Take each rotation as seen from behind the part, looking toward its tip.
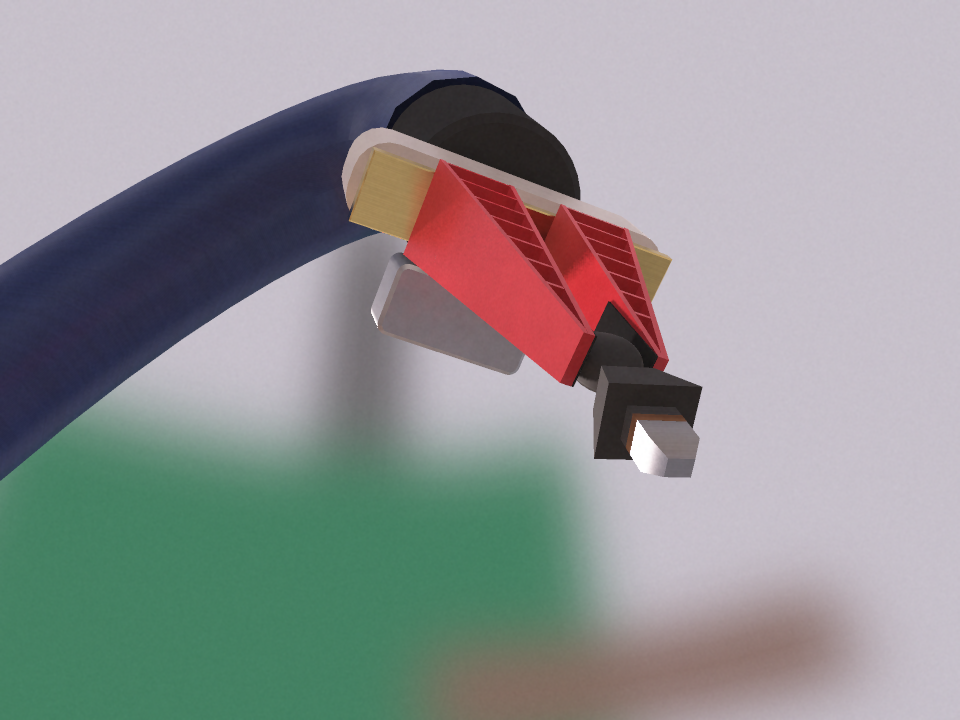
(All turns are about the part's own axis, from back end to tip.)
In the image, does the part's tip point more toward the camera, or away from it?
Toward

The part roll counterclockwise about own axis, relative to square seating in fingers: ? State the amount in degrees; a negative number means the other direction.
-15
